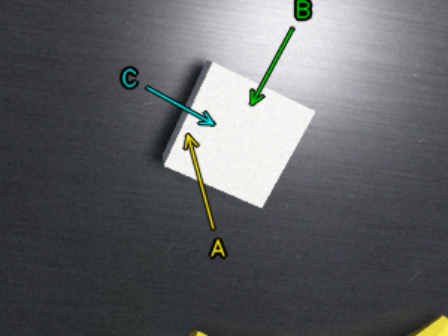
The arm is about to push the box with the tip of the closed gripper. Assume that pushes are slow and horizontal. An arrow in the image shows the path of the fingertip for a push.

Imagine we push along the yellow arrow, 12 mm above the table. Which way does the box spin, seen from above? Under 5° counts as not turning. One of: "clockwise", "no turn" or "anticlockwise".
clockwise

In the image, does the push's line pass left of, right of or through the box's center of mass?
Left of it

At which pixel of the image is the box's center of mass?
(234, 134)

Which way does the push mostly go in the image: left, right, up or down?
up

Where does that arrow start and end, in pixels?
From (213, 228) to (188, 135)
